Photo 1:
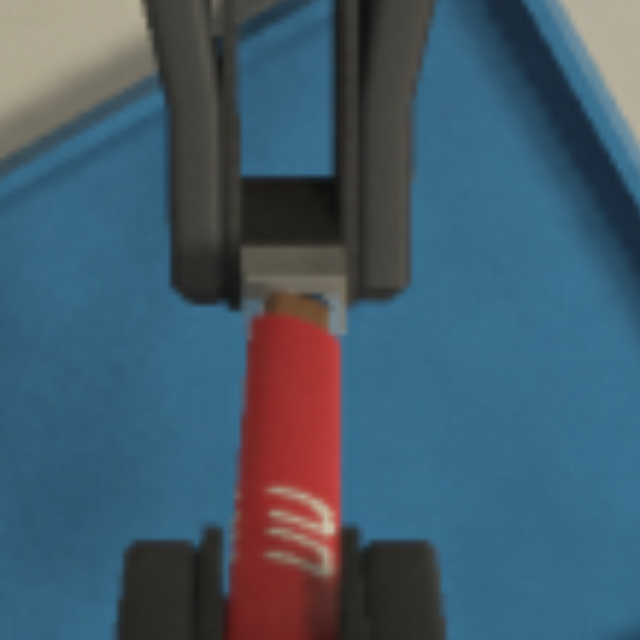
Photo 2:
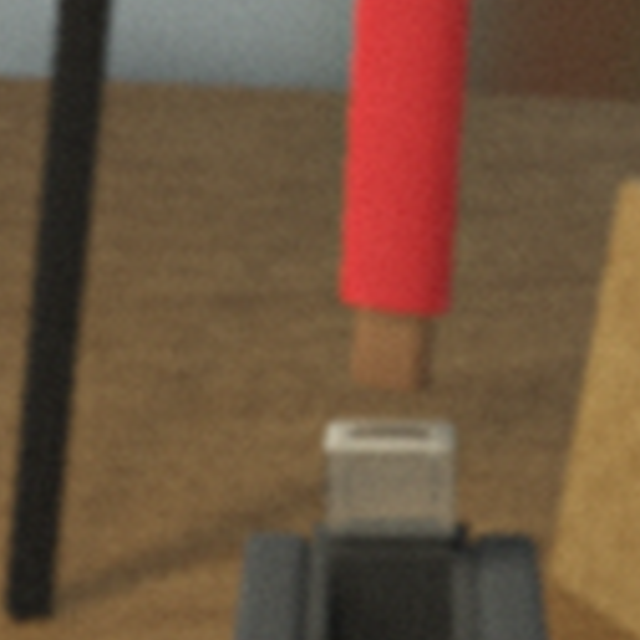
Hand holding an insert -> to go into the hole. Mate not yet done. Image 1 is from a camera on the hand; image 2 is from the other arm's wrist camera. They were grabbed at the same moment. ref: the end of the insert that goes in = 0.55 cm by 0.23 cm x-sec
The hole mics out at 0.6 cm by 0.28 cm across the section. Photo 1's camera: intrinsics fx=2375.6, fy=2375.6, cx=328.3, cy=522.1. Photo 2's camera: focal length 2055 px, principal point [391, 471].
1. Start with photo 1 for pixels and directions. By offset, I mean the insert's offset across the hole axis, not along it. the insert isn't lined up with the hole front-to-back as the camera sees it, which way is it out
forward, toward the camera
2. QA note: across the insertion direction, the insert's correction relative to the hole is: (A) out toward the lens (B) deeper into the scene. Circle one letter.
B
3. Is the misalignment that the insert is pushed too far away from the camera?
No
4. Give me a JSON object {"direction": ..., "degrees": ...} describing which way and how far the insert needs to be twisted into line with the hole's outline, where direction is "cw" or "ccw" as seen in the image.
{"direction": "ccw", "degrees": 20}
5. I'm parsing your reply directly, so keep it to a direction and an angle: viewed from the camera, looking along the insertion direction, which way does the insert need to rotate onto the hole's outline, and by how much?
counterclockwise 20°
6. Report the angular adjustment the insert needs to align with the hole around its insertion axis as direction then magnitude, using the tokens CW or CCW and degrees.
CCW 20
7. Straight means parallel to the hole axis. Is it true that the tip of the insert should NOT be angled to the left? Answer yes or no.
no
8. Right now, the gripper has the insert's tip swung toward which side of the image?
Right
